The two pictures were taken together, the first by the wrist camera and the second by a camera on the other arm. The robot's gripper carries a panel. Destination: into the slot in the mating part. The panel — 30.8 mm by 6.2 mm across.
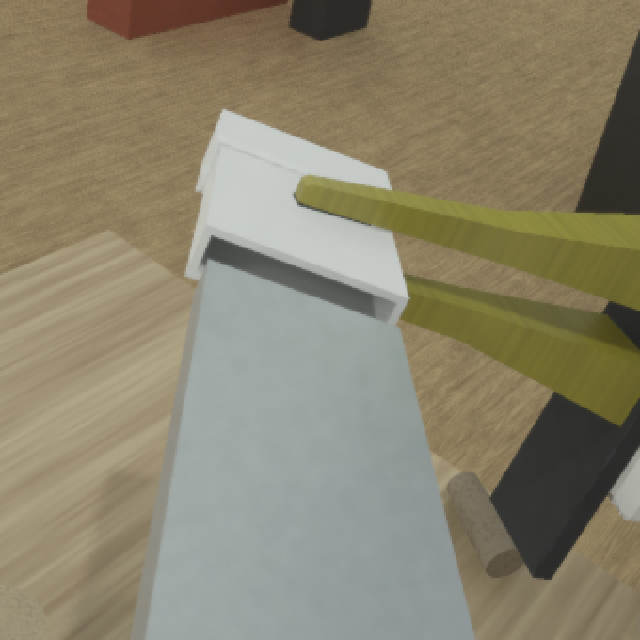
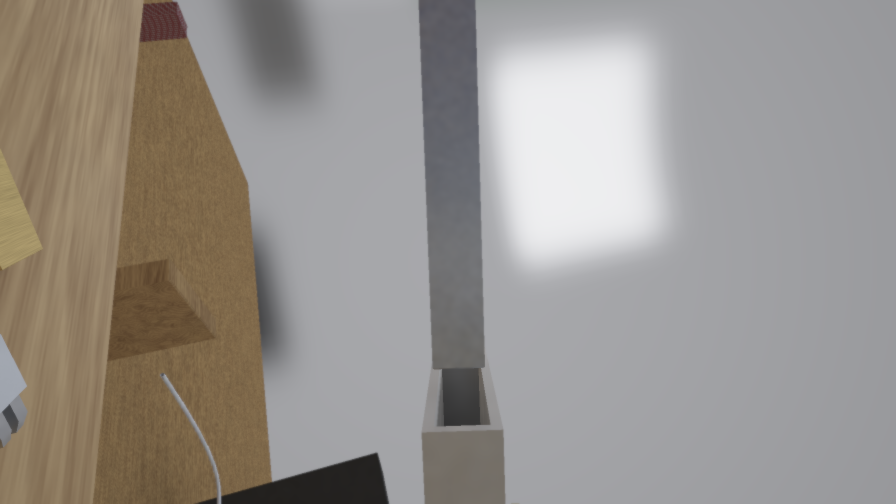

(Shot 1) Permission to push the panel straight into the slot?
Yes. It's lined up and straight, so push it straight in.
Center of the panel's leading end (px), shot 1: (297, 310)
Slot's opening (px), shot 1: (297, 287)
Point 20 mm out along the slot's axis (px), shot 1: (298, 356)
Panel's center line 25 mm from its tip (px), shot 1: (301, 409)
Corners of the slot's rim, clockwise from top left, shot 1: (211, 235), (397, 303), (379, 337), (196, 271)
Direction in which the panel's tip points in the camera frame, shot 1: [0.01, -0.36, 0.93]
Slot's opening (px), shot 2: (460, 379)
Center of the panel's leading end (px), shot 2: (457, 335)
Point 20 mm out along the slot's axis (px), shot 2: (455, 248)
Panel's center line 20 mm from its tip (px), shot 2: (453, 201)
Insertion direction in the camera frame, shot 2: [0.04, 0.99, 0.10]
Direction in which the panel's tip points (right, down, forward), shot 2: [0.03, 0.99, 0.11]
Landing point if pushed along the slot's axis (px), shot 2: (459, 379)
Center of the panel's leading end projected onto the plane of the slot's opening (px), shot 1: (296, 288)
